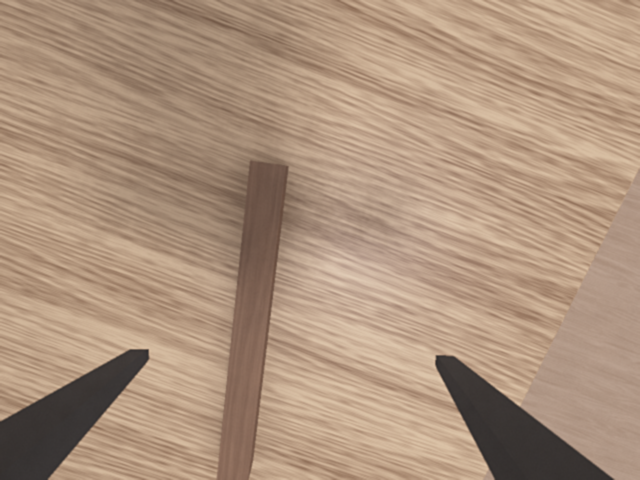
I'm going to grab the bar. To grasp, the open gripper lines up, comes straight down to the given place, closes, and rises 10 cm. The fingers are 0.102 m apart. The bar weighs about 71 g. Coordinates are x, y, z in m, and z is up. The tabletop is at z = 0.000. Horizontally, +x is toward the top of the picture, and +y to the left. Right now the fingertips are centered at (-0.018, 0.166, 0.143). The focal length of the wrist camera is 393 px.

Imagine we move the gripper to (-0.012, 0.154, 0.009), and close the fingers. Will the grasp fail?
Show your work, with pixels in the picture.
Open fingertips: (250, 260) and (398, 263)
Their height above the table: 0.009 m
Way in: a finger hits the bar at (247, 267).
Answer: Yes.
